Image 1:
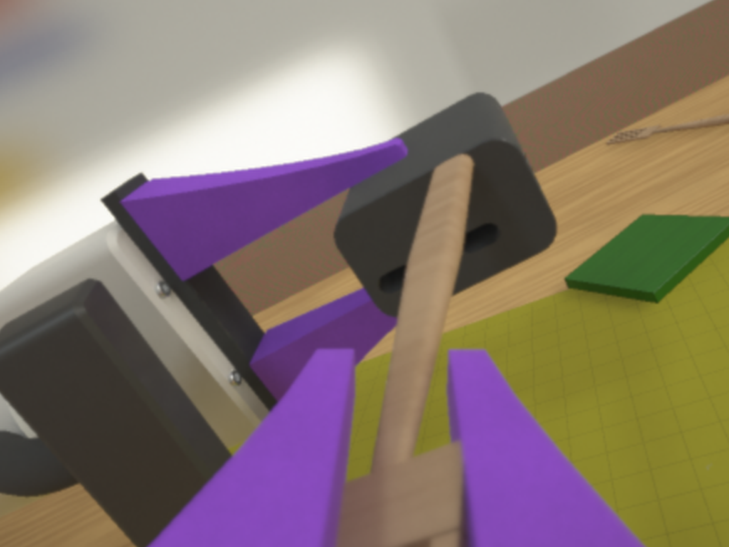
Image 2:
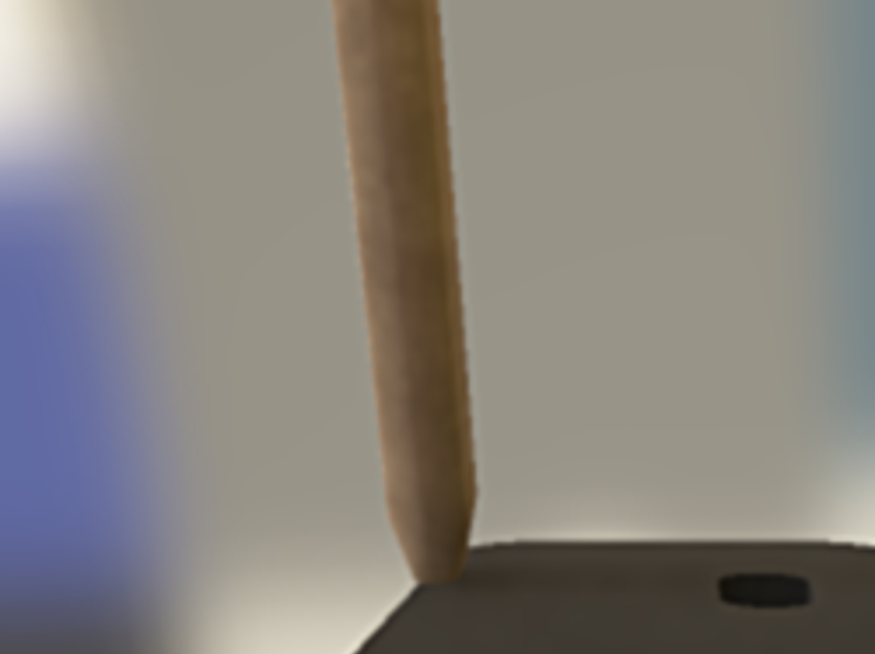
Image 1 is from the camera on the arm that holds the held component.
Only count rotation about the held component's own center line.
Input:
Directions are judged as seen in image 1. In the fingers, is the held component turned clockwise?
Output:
No

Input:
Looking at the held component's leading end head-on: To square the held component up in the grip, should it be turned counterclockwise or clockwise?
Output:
Counterclockwise

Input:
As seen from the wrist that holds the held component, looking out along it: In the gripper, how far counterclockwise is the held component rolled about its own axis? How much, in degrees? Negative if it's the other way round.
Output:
32.1

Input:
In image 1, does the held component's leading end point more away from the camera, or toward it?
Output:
Away
